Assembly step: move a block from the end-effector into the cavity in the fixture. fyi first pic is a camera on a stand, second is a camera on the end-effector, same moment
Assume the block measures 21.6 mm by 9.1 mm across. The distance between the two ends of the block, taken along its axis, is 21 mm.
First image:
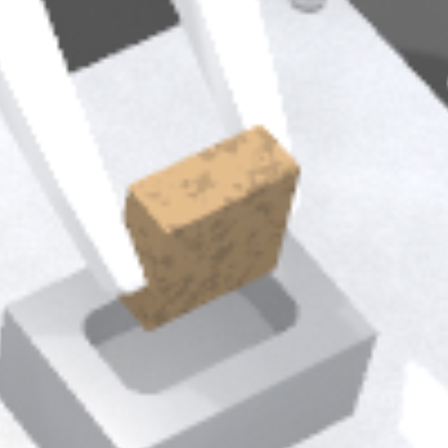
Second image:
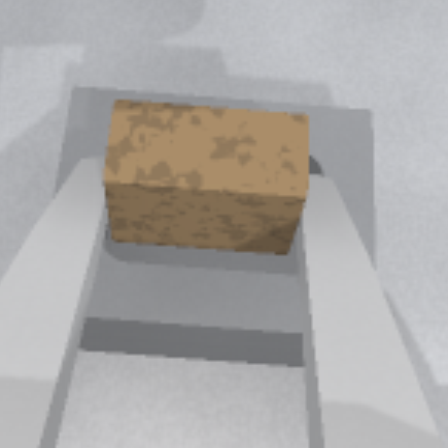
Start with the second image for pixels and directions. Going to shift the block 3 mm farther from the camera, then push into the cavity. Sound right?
Yes. It's already straight, so go ahead.
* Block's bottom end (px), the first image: (193, 277)
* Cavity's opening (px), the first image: (191, 319)
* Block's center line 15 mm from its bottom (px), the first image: (208, 206)
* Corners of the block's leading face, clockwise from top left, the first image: (108, 285), (238, 223), (277, 268), (147, 332)
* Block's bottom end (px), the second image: (203, 210)
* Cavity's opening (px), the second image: (214, 204)
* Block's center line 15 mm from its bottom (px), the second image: (207, 166)
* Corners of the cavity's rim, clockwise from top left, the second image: (113, 136), (324, 152), (323, 277), (96, 259)
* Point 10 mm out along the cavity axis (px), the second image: (217, 176)
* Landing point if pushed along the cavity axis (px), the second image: (202, 224)
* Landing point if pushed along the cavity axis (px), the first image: (188, 302)
